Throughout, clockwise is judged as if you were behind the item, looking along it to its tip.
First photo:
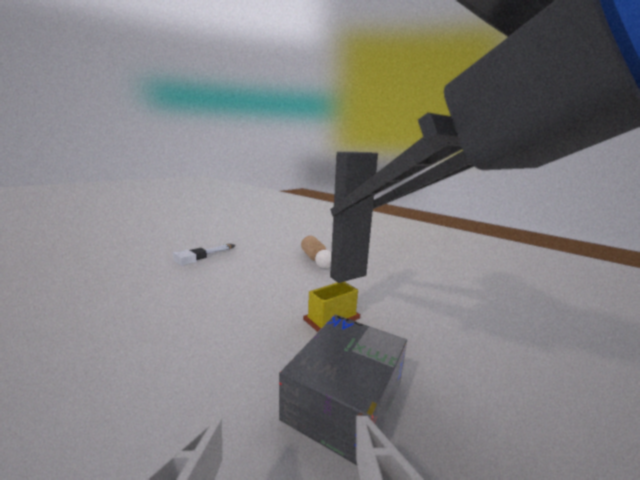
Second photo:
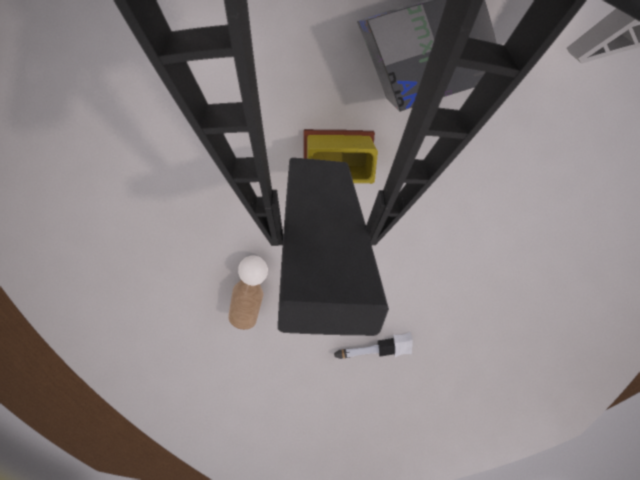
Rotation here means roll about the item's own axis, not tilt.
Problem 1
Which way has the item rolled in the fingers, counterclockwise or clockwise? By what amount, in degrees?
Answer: clockwise, 5.5°
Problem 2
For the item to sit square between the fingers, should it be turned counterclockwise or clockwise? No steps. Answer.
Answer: counterclockwise
